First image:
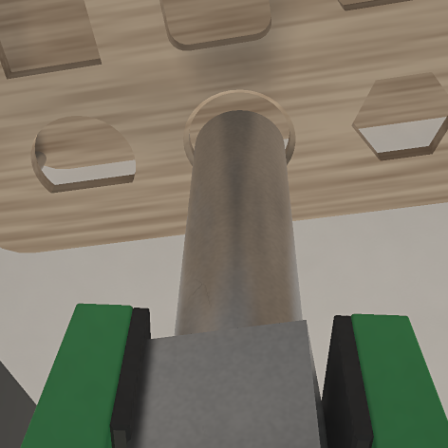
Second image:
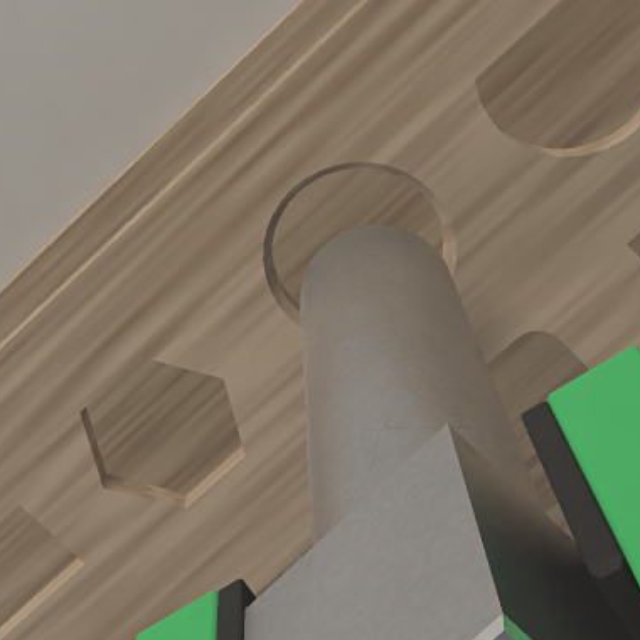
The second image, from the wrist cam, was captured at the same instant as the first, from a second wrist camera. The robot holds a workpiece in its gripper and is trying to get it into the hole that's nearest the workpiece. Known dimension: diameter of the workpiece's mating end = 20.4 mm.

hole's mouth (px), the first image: (239,141)
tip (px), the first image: (239,150)
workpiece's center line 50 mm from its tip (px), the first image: (239,304)
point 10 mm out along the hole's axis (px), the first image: (239,162)
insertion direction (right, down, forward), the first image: [0.04, -0.54, 0.84]
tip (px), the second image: (377,298)
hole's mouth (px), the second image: (359,255)
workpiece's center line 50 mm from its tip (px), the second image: (421,500)
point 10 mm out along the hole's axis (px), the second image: (365,282)
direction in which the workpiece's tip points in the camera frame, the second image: [0.04, -0.18, 0.98]
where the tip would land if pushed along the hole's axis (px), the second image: (370,271)
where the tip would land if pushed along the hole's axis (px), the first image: (239,130)
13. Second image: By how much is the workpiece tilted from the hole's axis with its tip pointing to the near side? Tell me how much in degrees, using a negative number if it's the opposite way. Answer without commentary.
-1.2
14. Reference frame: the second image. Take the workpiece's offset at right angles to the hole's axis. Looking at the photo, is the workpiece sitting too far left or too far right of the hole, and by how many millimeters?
Too far right, 1.0 mm
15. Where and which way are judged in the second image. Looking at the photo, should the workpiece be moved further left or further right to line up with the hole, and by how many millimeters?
Further left, 1.0 mm
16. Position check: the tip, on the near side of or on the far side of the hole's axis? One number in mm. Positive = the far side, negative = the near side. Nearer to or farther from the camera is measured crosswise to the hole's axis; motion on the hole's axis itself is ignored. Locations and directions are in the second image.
2.8
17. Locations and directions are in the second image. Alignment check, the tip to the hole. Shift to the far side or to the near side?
near side
